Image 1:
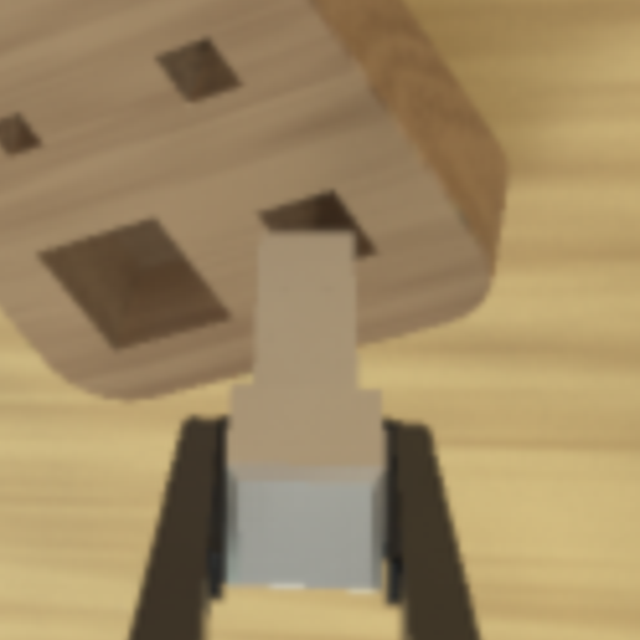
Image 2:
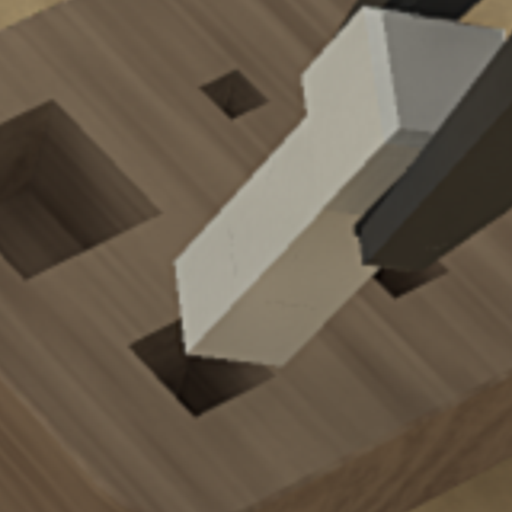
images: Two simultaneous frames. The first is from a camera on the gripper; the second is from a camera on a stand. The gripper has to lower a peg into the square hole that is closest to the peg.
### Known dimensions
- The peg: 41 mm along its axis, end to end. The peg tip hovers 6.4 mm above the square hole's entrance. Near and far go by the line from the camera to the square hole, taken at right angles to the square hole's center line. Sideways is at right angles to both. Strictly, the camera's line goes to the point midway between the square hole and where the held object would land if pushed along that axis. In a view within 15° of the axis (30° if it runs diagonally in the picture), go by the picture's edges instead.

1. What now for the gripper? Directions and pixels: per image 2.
Tilt the peg's tail end 16° left and 4° farther from the camera, pivoting on its leading end. Turn it 30° counterclockwise, as seen from its tail end. Move the peg 1 mm left. Then slide it straight in.
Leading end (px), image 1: [306, 270]
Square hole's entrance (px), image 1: [317, 233]
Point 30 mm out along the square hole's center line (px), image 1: [261, 456]
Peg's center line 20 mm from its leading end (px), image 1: [305, 388]
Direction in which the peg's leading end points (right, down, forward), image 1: [0.08, -0.40, 0.91]
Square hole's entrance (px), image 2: [201, 361]
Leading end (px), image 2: [226, 315]
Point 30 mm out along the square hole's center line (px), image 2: [277, 138]
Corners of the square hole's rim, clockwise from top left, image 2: [127, 345], [208, 304], [276, 376], [194, 418]
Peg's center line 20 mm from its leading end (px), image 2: [332, 204]
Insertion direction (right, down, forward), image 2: [-0.07, 0.61, 0.79]
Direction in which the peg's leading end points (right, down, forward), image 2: [-0.30, 0.45, 0.84]
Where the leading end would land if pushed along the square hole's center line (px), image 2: [210, 360]
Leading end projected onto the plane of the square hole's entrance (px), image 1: [317, 227]
